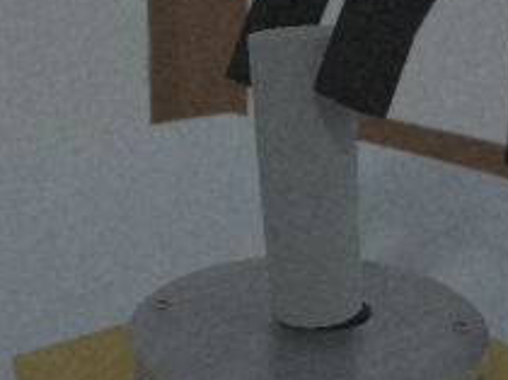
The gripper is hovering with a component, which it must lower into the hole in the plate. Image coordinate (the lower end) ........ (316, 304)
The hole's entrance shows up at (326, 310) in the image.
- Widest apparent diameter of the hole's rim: 91 px
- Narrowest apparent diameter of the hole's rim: 37 px
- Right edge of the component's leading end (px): (362, 302)
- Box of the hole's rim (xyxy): [280, 292, 371, 330]
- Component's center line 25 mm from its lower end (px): (311, 225)
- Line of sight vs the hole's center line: 66 degrees
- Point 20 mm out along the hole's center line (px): (328, 247)
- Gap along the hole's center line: 4 mm
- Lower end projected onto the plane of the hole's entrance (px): (316, 317)

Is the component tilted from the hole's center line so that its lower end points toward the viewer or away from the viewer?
Away

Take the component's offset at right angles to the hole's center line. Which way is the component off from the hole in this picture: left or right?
left

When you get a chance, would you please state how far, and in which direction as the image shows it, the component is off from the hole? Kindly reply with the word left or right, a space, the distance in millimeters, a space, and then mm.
left 3 mm

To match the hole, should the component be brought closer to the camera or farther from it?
Farther

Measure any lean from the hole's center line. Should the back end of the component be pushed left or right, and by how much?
Right, 4°
